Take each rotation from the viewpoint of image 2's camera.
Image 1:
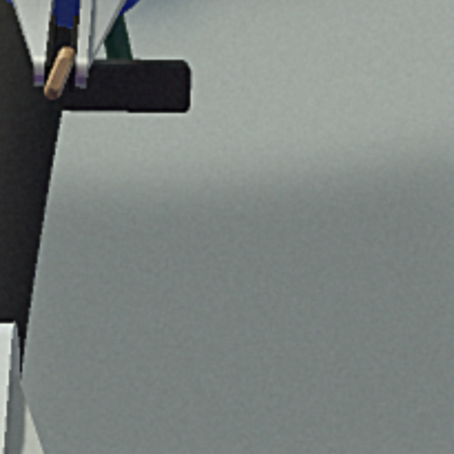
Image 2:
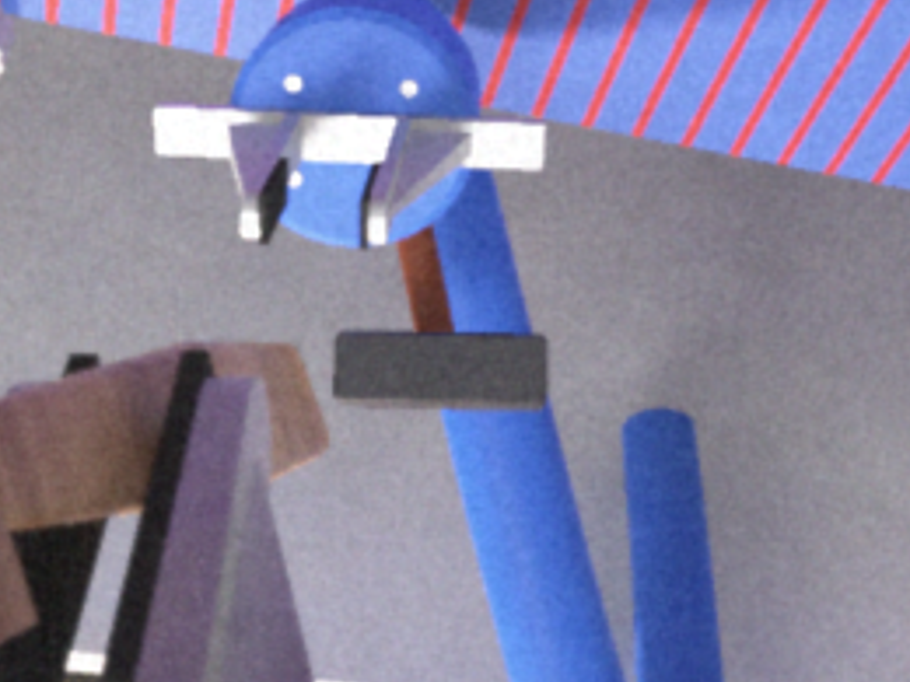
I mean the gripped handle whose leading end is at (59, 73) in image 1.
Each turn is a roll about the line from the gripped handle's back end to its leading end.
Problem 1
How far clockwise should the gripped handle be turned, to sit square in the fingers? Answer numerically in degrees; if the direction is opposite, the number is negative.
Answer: 20

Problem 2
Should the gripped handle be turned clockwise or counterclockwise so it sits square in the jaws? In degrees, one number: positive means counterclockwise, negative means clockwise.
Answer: -20
